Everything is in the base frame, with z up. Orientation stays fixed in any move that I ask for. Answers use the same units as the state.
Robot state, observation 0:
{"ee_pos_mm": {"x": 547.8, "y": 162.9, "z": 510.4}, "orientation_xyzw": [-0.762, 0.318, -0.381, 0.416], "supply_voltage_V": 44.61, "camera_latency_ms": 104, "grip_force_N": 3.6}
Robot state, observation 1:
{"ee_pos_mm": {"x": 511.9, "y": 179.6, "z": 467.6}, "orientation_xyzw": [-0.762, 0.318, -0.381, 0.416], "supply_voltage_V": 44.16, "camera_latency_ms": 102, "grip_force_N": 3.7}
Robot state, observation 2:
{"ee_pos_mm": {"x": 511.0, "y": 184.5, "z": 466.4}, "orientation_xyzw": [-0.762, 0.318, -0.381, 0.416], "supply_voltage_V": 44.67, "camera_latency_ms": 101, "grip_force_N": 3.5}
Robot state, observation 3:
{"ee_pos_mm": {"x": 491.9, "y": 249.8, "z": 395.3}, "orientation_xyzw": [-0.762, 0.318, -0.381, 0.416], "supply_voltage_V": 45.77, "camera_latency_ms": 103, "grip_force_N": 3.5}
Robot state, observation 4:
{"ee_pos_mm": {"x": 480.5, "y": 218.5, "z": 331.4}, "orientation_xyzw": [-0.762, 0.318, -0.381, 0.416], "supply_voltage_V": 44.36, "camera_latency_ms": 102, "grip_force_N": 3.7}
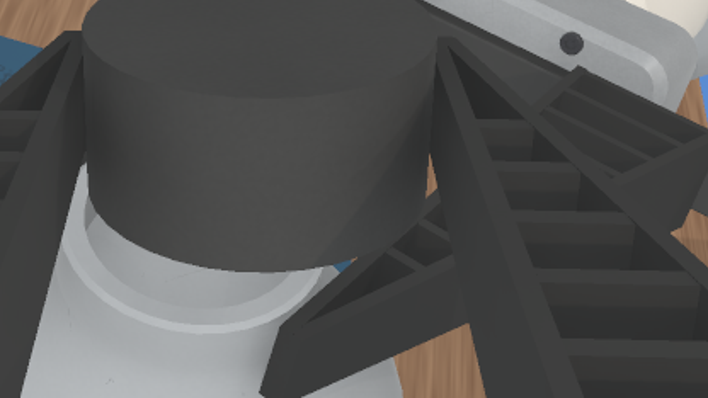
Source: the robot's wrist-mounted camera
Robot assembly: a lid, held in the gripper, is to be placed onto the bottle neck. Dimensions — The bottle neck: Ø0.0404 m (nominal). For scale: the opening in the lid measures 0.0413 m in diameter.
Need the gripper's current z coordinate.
331.4

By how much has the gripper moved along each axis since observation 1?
{"x": -31.4, "y": 38.9, "z": -136.2}
